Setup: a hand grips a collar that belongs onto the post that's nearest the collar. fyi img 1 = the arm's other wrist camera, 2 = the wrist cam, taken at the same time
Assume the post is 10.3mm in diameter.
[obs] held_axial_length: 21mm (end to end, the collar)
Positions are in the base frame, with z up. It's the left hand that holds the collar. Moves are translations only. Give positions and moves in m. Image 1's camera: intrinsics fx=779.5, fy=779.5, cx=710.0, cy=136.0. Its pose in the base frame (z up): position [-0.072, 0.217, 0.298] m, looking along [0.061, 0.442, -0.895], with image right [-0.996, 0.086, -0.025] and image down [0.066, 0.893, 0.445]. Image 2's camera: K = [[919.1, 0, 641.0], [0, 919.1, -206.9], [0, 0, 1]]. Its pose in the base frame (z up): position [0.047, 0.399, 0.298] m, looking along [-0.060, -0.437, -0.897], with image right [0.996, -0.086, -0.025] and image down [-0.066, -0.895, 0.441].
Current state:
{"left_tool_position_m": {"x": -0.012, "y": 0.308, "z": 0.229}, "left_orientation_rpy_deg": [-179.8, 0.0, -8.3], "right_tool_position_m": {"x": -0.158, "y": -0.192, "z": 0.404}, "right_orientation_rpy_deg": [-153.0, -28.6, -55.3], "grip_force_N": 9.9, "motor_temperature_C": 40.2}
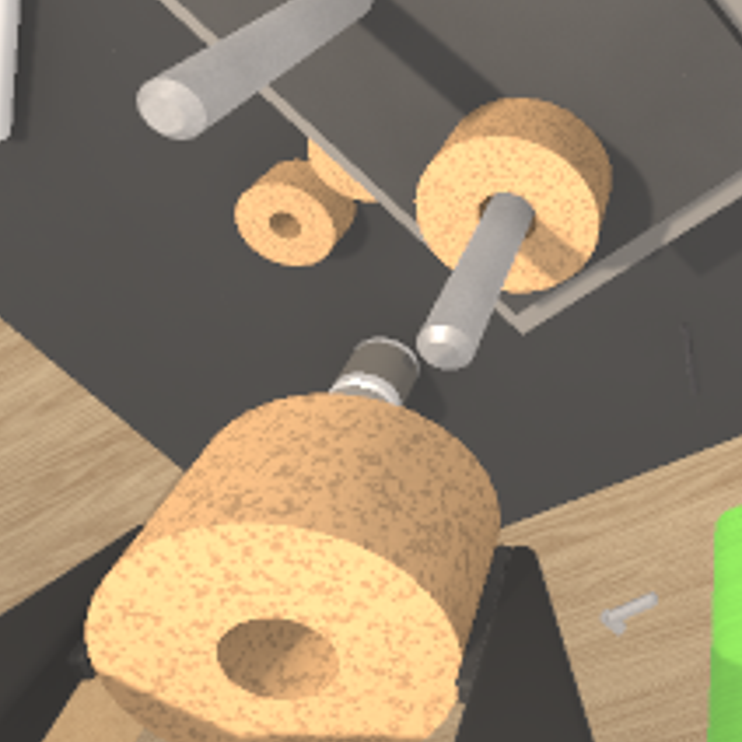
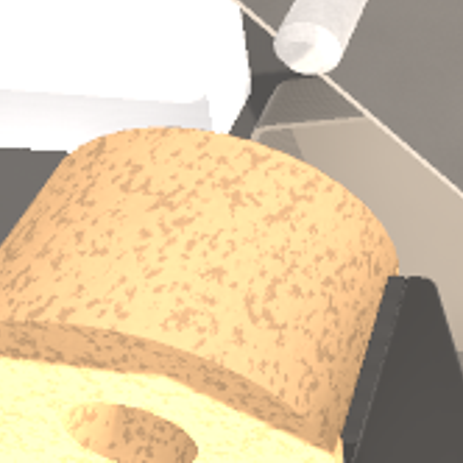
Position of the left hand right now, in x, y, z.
{"x": -0.012, "y": 0.308, "z": 0.229}
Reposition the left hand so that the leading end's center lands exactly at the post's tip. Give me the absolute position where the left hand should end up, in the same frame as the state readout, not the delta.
{"x": -0.014, "y": 0.308, "z": 0.197}
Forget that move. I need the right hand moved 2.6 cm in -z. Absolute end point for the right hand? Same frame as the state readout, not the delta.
{"x": -0.158, "y": -0.192, "z": 0.378}
